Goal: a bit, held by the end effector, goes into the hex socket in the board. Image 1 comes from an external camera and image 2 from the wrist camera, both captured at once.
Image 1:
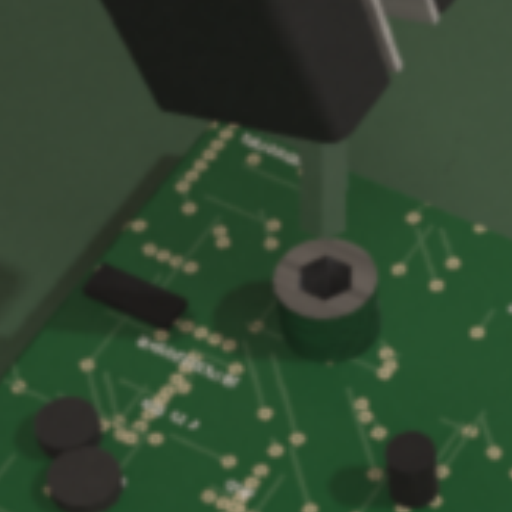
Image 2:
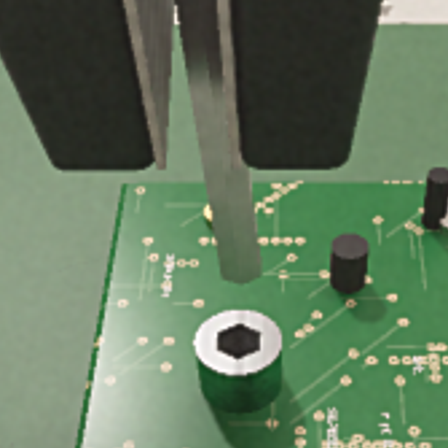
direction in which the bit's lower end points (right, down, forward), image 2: [0.08, 0.65, 0.76]
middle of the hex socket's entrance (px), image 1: (325, 277)
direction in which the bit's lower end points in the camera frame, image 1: [-0.07, 0.52, 0.85]
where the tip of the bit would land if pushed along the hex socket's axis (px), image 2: (245, 333)
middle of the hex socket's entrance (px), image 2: (238, 341)
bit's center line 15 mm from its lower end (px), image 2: (221, 134)
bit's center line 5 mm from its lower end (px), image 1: (323, 180)
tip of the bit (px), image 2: (242, 272)
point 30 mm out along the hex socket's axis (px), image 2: (221, 76)

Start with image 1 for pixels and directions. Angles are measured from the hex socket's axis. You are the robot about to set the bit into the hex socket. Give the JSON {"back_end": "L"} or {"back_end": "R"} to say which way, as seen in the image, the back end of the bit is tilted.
{"back_end": "R"}

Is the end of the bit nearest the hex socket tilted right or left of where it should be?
left
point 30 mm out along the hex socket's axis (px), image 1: (292, 26)

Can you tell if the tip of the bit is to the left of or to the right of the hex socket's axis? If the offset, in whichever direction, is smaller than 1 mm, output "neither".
neither

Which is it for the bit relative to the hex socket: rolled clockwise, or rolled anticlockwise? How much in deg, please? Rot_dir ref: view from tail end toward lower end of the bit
1° anticlockwise

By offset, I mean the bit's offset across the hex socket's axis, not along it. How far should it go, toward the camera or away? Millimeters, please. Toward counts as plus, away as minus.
-1.2 mm

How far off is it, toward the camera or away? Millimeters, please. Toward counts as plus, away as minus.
+1.2 mm
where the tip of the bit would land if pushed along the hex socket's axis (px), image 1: (331, 287)
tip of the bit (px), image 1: (323, 222)

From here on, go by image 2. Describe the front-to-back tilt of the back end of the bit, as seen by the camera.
Leaning away from the camera

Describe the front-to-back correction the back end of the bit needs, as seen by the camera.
Leaning toward the camera
